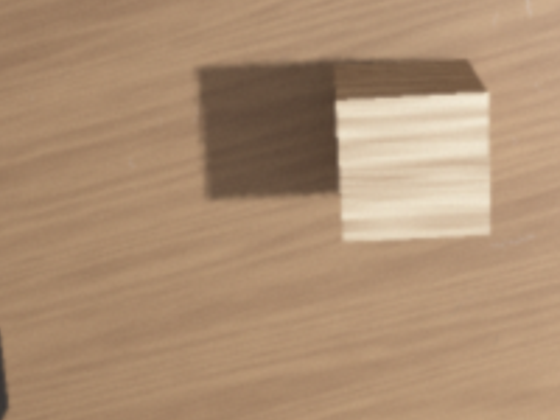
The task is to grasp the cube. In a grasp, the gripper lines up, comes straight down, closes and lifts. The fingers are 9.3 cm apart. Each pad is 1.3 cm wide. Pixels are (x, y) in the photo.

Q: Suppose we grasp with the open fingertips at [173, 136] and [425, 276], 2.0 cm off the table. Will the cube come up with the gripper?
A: No.
